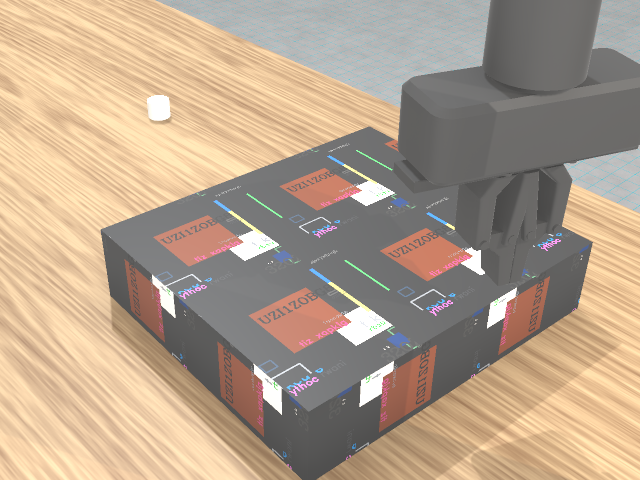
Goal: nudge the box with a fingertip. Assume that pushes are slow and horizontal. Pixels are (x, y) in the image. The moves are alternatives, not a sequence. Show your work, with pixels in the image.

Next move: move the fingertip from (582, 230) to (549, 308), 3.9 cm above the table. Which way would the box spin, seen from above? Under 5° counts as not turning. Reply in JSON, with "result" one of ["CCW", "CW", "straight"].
Center of mass: (344, 269)
Looking along the push, its line passes 12.3 cm left of the center of mass.
Pushing on the left turns it clockwise.
Answer: {"result": "CW"}

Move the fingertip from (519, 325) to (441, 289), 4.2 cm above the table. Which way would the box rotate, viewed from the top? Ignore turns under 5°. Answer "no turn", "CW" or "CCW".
Center of mass: (344, 269)
Looking along the push, its line passes 0.1 cm right of the center of mass.
That leaves almost no lever to turn it.
Answer: no turn

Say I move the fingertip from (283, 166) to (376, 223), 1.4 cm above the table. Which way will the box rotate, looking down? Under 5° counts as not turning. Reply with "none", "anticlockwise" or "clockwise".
Center of mass: (344, 269)
Looking along the push, its line passes 6.3 cm left of the center of mass.
Pushing on the left turns it clockwise.
Answer: clockwise
